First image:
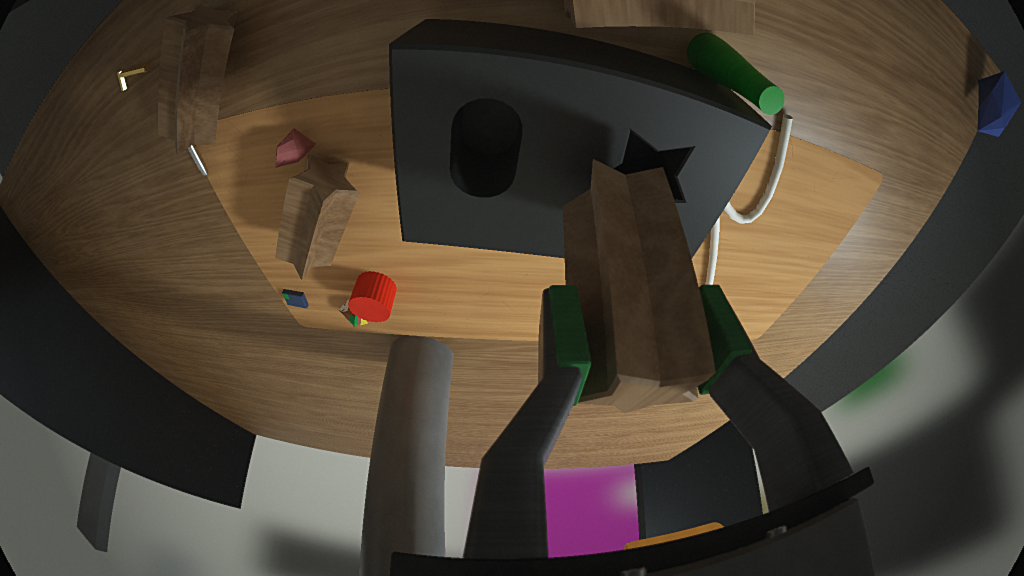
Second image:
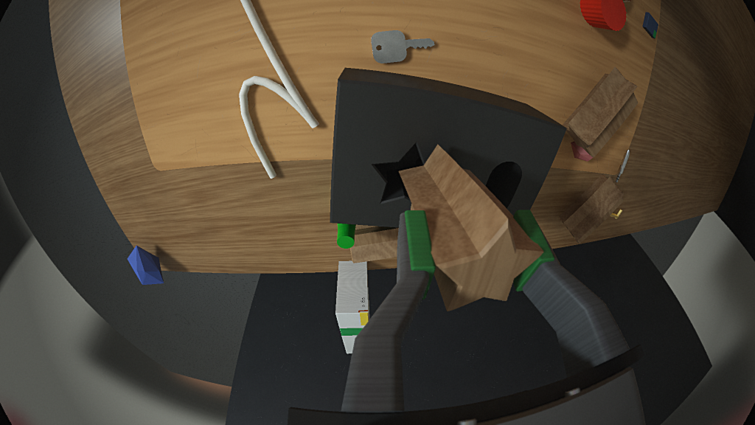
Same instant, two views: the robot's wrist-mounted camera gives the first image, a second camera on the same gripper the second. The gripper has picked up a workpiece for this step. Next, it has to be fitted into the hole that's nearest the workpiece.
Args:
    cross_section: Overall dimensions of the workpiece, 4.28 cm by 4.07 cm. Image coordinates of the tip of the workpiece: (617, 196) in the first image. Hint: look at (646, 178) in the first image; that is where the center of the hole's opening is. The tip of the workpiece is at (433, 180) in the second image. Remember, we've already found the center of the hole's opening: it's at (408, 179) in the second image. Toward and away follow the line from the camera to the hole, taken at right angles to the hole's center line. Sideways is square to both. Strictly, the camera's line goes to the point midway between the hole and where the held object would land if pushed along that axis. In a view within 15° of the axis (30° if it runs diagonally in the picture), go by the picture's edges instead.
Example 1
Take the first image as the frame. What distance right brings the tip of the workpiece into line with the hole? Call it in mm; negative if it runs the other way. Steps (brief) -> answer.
Leading end at (617, 196), hole at (646, 178)
Gap along the axis ≈ 8.8 mm
Pushed straight in, it lands at (613, 183)
Its miss has a component of 32.5 px left
Scale that way ≈ 2.36 px/mm
Offset = 32.5 / 2.36 = 13.8 mm
=> 13.8
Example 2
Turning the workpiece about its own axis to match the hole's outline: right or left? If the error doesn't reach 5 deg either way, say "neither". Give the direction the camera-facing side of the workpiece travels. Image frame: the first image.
Right
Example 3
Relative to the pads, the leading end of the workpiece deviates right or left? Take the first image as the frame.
Right
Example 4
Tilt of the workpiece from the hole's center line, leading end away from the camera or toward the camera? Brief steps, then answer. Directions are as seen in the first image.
If it were straight, the workpiece would be seen about 39° from end-on
It's seen about 45° from end-on
Its tail end leans 45 - 39 = 6° away from the camera, so its leading end points toward the camera
=> Toward
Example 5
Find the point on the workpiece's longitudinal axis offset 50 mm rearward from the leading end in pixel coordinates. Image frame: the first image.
(635, 308)
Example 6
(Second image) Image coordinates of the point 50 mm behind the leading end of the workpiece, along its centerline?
(464, 229)
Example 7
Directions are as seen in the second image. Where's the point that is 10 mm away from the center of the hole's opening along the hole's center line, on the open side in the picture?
(410, 188)
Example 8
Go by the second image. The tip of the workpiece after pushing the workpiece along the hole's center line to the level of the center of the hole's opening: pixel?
(430, 173)
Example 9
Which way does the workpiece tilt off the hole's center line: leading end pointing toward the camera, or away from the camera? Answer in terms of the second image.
Away
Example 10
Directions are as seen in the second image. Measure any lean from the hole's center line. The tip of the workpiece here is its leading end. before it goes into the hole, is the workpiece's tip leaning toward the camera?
no
